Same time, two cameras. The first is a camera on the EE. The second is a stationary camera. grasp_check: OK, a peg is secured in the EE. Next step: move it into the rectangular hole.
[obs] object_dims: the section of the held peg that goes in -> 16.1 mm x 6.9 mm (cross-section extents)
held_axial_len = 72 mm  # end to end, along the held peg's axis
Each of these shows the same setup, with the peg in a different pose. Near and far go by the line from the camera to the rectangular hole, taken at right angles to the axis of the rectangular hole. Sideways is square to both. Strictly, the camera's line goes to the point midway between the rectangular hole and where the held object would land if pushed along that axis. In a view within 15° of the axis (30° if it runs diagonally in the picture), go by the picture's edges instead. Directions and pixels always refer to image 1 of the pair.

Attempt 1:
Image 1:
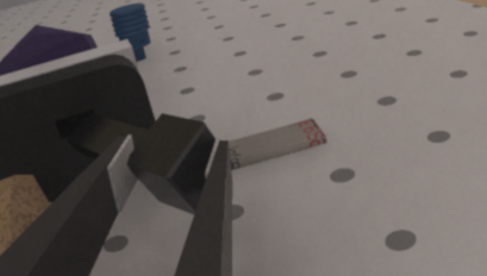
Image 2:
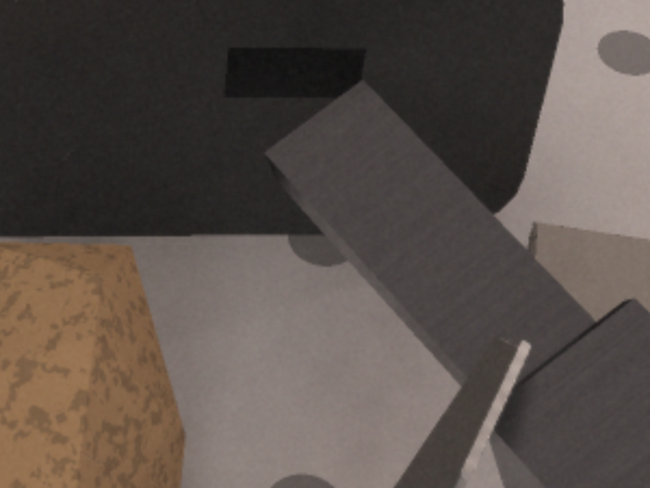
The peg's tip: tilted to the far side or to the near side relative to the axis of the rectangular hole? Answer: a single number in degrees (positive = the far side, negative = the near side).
6.6
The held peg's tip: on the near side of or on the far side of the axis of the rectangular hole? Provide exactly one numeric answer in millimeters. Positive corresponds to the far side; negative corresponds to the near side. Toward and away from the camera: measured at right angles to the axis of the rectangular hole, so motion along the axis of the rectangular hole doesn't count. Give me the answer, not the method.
0
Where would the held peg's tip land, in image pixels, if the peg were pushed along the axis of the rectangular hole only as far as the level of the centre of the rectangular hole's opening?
[81, 123]

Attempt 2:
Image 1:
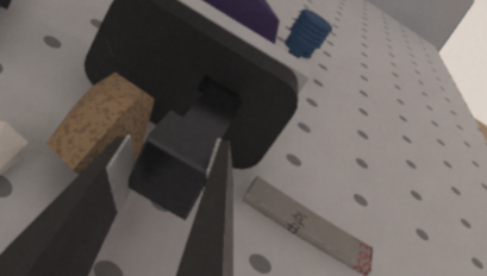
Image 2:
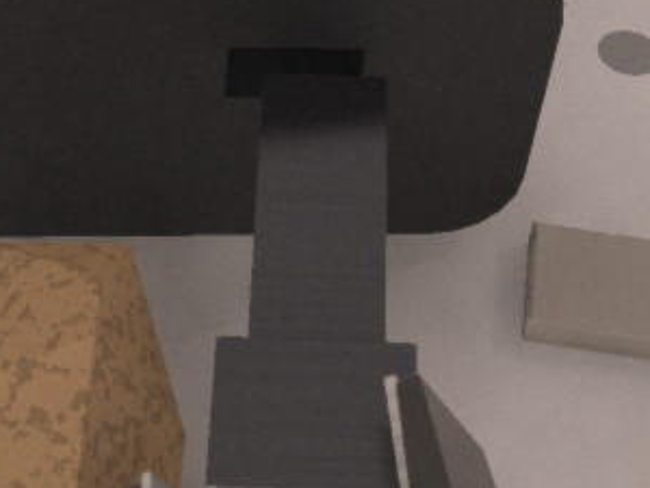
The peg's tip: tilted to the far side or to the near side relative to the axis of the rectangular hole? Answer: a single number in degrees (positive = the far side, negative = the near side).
1.4
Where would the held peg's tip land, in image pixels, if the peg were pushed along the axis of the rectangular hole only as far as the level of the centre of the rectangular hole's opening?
[225, 94]

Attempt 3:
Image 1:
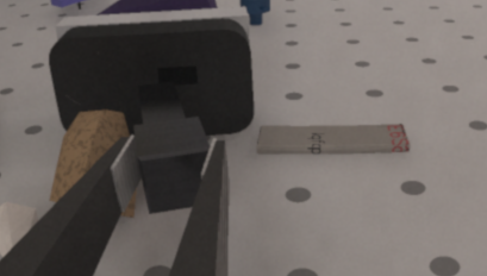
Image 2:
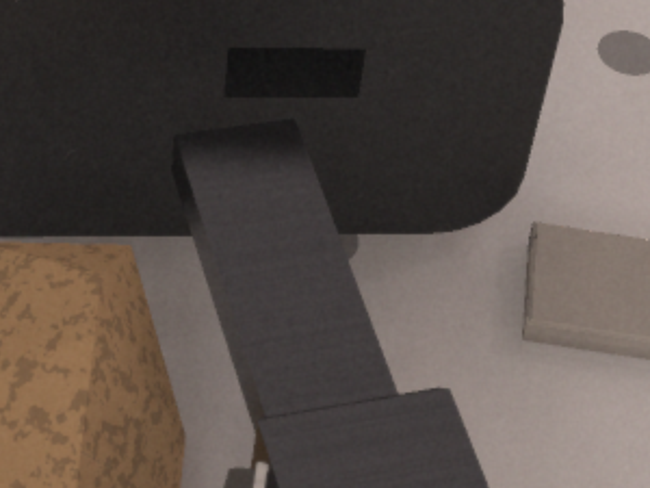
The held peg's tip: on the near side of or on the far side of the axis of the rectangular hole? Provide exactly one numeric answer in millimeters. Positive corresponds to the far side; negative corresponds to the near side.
4
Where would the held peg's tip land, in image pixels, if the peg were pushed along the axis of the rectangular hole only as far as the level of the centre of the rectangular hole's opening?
[159, 80]

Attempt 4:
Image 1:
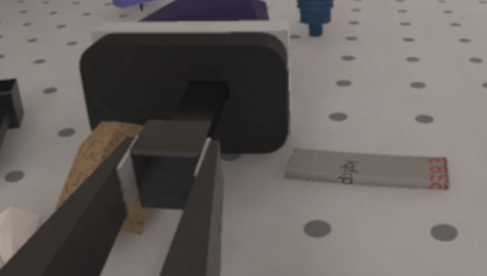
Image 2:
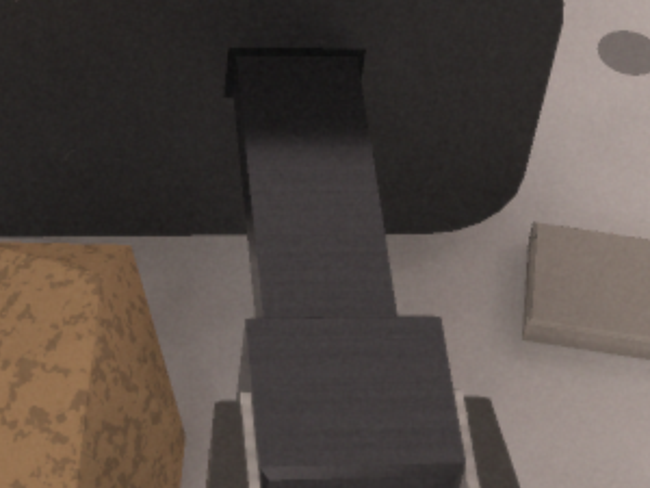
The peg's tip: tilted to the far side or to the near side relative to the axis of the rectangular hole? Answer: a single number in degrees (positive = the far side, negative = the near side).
0.0
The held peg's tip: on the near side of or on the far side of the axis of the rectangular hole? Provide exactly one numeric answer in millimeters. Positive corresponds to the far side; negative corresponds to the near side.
0
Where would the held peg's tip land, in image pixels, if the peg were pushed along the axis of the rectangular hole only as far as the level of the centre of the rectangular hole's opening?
[208, 90]

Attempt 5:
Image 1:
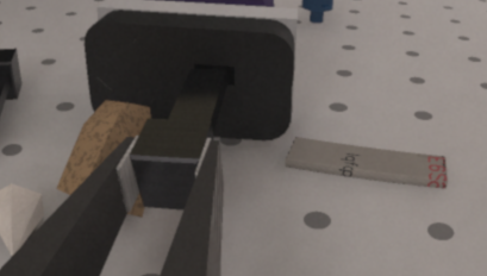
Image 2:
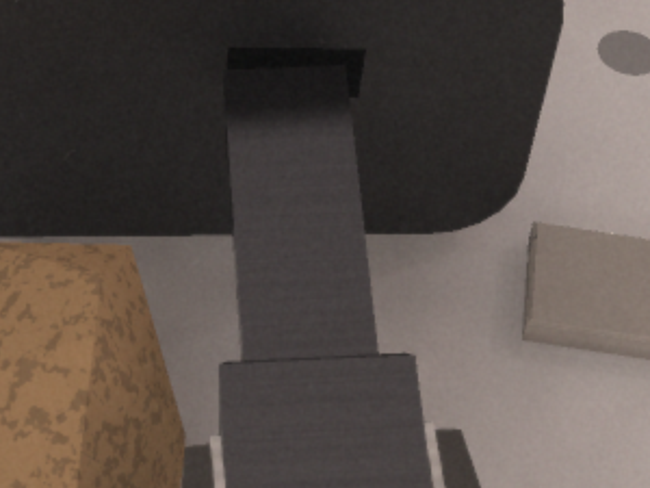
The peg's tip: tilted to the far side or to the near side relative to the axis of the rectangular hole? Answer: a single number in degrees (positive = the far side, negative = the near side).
-4.5
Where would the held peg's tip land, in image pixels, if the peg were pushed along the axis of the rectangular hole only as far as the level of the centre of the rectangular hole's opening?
[210, 73]

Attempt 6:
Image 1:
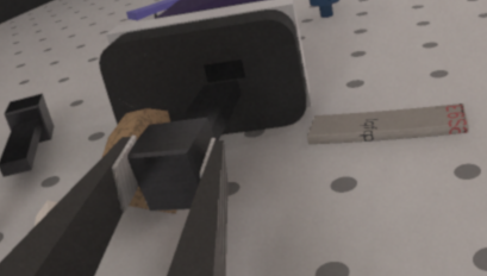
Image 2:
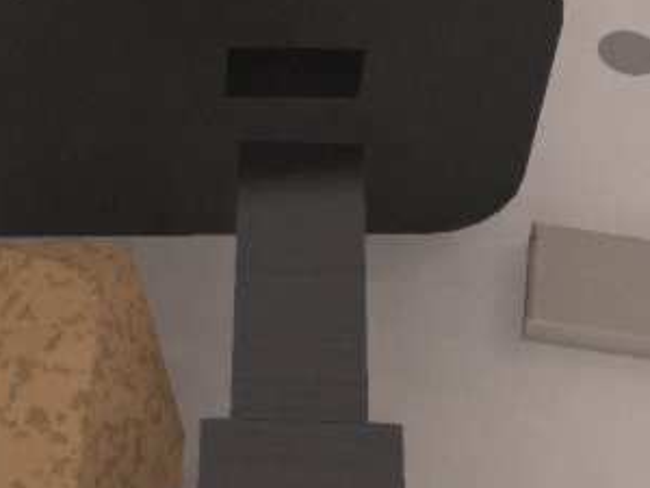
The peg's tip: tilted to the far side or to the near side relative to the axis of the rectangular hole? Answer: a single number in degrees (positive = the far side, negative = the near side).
-2.9
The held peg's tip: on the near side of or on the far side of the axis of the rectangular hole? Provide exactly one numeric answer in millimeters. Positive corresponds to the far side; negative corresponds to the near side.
3
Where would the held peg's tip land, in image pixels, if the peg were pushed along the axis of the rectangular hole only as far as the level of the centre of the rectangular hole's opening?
[226, 79]
